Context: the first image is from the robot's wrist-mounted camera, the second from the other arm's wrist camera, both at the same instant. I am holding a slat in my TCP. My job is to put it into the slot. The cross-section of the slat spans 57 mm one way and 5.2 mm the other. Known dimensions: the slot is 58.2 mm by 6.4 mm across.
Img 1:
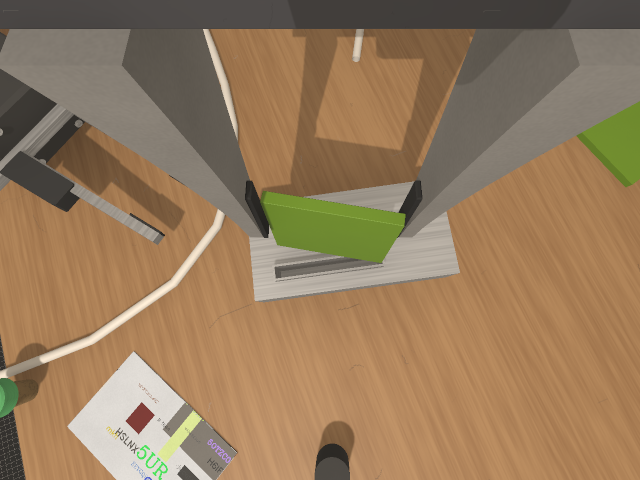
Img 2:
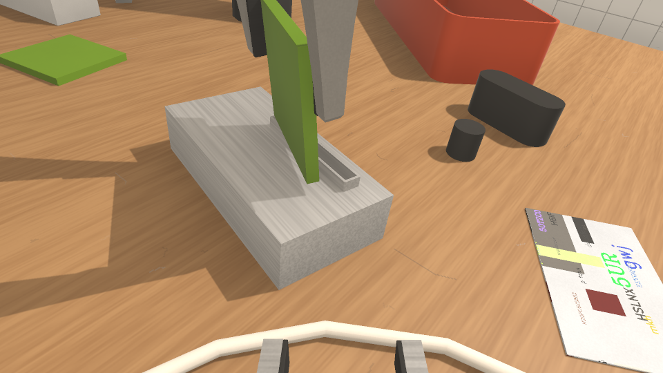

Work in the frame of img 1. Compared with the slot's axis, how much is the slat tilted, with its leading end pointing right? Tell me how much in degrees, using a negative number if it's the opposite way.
-2

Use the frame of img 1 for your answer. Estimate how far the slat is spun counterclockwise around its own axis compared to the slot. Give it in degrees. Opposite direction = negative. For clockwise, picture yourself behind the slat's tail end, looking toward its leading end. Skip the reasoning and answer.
-18

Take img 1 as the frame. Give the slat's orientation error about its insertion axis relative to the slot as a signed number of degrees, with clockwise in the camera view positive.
18°

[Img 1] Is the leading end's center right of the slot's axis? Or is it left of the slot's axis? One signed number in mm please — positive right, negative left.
1

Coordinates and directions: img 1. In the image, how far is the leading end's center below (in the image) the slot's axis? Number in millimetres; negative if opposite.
-8

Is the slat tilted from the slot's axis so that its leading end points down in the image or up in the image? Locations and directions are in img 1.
Down

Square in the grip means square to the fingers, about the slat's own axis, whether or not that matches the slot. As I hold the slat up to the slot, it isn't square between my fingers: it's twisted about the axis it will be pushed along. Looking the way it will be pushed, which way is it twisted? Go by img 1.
Clockwise

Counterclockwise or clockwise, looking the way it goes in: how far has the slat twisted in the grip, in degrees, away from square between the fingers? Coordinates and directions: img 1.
clockwise, 10 degrees
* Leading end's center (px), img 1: (329, 249)
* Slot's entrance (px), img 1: (328, 265)
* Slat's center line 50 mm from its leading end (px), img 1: (331, 214)
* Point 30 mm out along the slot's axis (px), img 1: (327, 256)
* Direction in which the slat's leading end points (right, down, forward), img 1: [0.00, 0.34, 0.94]
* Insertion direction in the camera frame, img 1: [0.03, 0.22, 0.98]
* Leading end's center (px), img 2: (294, 145)
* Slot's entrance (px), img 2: (311, 144)
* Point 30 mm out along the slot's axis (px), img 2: (317, 83)
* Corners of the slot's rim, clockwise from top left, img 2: (272, 117), (283, 114), (357, 175), (345, 180)
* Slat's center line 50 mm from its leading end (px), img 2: (284, 34)
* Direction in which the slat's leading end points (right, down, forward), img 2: [0.02, 0.77, 0.64]
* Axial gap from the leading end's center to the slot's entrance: 1 mm
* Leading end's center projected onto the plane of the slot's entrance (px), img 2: (294, 146)
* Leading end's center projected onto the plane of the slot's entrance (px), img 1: (329, 249)
